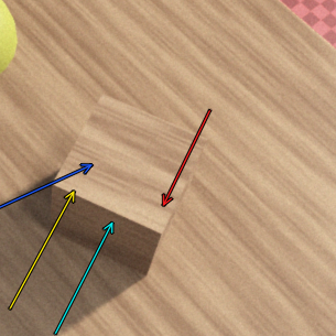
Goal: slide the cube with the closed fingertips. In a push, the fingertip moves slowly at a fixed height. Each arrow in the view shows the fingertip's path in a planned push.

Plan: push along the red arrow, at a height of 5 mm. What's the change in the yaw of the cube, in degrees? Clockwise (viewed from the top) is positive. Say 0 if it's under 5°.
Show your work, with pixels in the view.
The push goes from [209, 110] to [163, 204].
In the view, it goes mostly down.
The center of mass is at [125, 187]. Projected to the push's height, it's at [120, 205].
The push's line passes right of the center of mass.
Pushing down, right of the center of mass, turns it clockwise.
Answer: 24
